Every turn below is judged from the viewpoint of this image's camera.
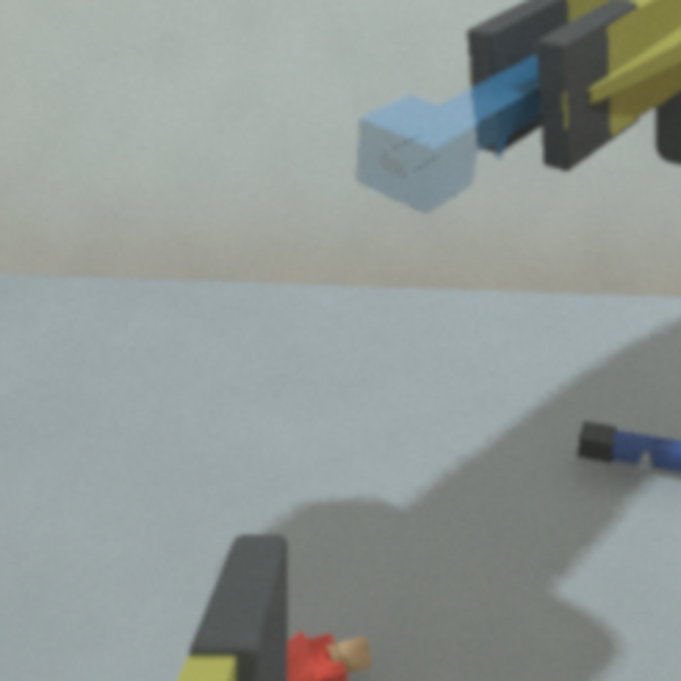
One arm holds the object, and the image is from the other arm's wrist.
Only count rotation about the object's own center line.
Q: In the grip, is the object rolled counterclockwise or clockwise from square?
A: clockwise
